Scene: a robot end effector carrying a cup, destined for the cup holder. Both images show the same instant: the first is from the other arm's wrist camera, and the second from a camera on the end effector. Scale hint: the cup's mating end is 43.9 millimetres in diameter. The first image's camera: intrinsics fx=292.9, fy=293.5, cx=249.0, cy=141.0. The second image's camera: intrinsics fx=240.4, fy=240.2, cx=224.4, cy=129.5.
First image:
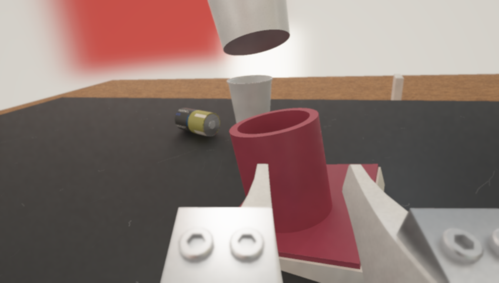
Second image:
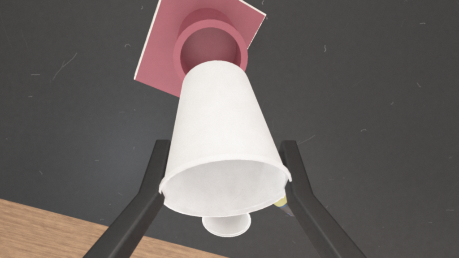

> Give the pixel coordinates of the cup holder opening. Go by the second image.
(211, 59)
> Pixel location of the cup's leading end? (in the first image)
(256, 43)
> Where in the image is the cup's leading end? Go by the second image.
(216, 88)
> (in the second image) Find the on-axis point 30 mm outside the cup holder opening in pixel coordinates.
(213, 72)
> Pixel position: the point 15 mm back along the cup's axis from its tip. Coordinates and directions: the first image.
(251, 21)
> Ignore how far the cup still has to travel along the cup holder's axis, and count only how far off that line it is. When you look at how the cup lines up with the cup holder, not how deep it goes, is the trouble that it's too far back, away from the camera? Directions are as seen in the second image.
Yes
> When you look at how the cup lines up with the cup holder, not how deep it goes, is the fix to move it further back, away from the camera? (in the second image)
No
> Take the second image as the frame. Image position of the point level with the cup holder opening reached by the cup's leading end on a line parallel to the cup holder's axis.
(211, 63)
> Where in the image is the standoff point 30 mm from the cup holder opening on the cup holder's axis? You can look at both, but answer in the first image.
(264, 77)
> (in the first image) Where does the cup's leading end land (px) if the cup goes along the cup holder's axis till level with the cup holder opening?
(272, 120)
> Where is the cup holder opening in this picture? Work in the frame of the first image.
(272, 121)
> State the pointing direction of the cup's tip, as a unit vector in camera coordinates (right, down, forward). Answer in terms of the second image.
[-0.09, -0.77, 0.63]
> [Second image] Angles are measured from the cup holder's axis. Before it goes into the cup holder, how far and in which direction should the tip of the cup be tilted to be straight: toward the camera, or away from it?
17° away from the camera
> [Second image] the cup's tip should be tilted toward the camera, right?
no
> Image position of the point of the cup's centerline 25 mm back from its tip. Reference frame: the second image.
(218, 116)
